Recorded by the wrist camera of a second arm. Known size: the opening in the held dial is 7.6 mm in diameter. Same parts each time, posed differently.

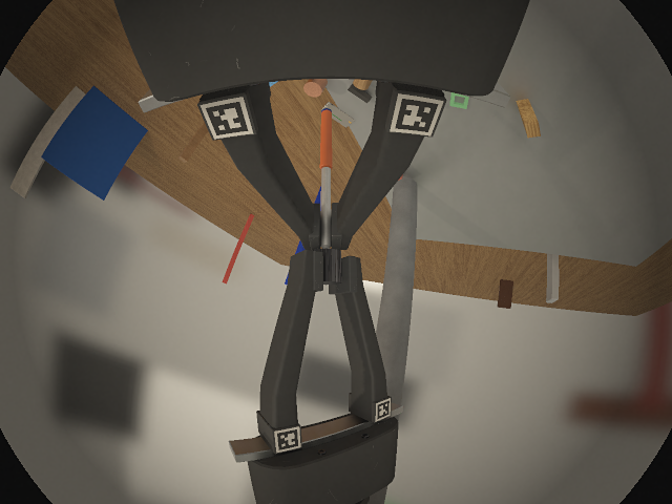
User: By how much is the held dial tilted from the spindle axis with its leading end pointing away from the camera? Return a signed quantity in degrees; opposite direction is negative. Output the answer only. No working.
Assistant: 0
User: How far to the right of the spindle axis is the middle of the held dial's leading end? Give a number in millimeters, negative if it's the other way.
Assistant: 0.0

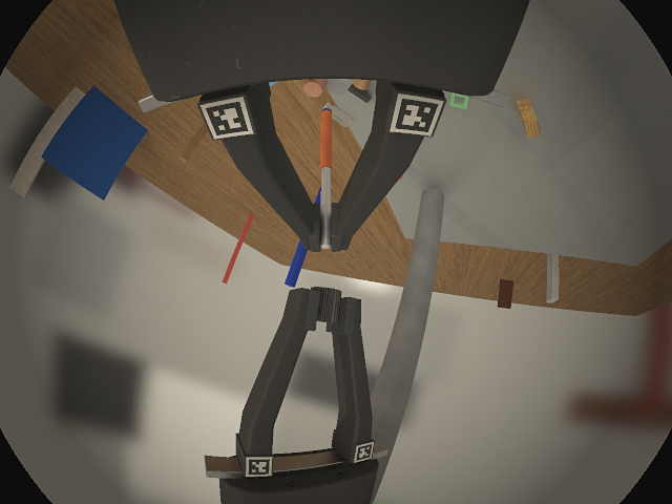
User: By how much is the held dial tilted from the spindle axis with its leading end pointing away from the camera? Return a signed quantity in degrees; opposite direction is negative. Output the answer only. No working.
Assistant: 4
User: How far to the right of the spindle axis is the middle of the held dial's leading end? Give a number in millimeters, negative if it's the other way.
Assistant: 0.0

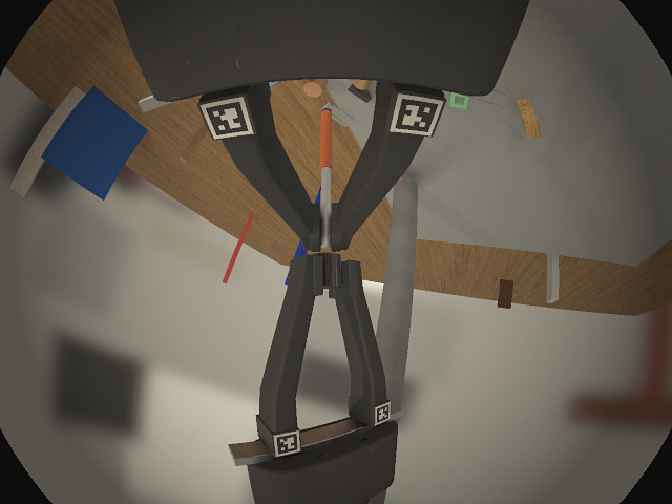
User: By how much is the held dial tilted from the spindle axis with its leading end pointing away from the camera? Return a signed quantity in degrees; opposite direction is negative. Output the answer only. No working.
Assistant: 0
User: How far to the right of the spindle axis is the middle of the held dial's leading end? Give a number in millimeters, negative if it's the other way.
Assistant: 0.0

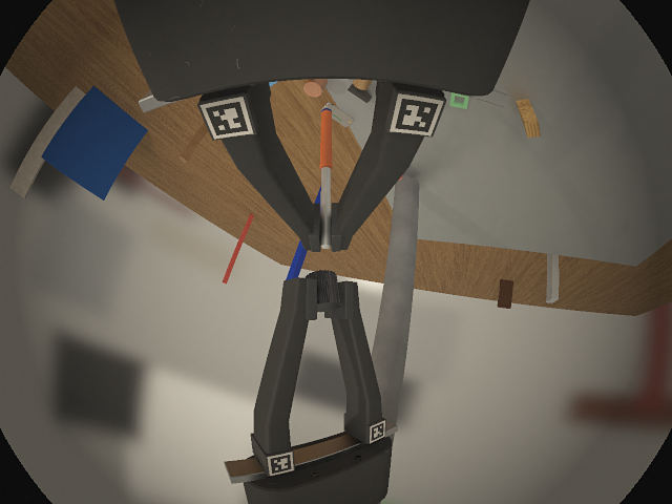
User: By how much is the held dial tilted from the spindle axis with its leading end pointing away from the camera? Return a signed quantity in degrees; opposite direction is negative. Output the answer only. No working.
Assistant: 15
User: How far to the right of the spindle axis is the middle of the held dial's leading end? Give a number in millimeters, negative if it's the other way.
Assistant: -3.4
